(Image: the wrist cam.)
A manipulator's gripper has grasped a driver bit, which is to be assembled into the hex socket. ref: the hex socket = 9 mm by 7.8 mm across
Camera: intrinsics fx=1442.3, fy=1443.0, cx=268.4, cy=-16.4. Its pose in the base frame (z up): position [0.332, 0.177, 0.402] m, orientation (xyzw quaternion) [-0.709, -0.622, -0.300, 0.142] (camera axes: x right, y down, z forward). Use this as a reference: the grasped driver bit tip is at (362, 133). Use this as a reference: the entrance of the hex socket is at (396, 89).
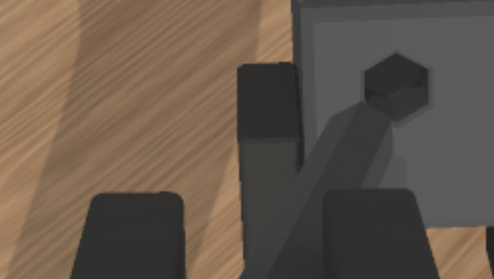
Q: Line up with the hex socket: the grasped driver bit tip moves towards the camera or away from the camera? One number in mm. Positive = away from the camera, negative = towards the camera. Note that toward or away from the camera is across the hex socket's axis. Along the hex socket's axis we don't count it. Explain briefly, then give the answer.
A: Tip at (362, 133), hex socket at (396, 89)
Gap along the axis ≈ 10.5 mm
Pushed straight in, it lands at (356, 104)
Its miss has a component of 3.6 px away from the camera
Scale that way ≈ 7.77 px/mm
Offset = 3.6 / 7.77 = 0.5 mm
So: -0.5

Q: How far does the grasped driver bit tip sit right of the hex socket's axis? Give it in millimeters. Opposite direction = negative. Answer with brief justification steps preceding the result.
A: Tip at (362, 133), hex socket at (396, 89)
Gap along the axis ≈ 10.5 mm
Pushed straight in, it lands at (356, 104)
Its miss has a component of 43.5 px left
Scale that way ≈ 8.18 px/mm
Offset = 43.5 / 8.18 = 5.3 mm
So: -5.3

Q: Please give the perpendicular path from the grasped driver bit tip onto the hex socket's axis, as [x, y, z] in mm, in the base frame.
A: [-1.7, 4.1, 3.0]

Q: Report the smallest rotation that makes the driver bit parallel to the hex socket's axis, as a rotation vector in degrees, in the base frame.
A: [-15, -1, -1]

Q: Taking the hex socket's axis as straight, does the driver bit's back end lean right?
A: No

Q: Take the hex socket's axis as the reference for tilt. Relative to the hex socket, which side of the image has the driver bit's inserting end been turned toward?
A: Right

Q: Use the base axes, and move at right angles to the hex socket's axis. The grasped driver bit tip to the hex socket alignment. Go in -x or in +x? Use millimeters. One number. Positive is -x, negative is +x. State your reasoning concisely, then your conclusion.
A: Move right ≈ 5.3 mm, along [-0.23, 0.79, 0.57]
Move away from the camera ≈ -0.5 mm, along [0.97, 0.18, 0.15]
x: 5.3 × -0.23 + -0.5 × 0.97 = -1.7 mm
So: 1.7

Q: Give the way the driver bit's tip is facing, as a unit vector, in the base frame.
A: [-0.02, 0.78, -0.63]
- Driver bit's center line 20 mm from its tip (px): (327, 204)
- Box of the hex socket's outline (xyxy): [364, 55, 428, 121]
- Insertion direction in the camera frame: [-0.02, -0.24, 0.97]
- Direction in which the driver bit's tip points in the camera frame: [0.24, -0.27, 0.93]
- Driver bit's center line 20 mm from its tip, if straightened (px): (378, 199)
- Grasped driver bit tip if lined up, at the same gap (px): (406, 117)
